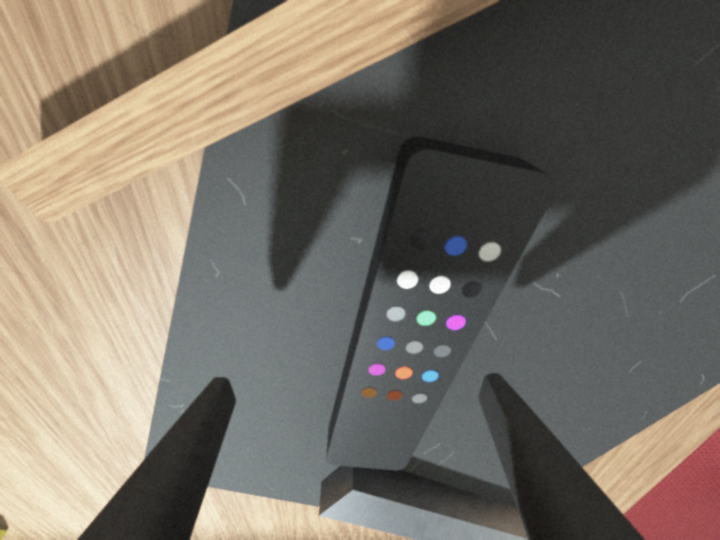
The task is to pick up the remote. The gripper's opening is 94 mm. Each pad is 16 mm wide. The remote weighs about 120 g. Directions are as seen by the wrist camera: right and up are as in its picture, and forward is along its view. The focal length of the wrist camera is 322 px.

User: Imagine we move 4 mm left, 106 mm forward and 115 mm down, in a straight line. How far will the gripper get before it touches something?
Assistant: About 139 mm
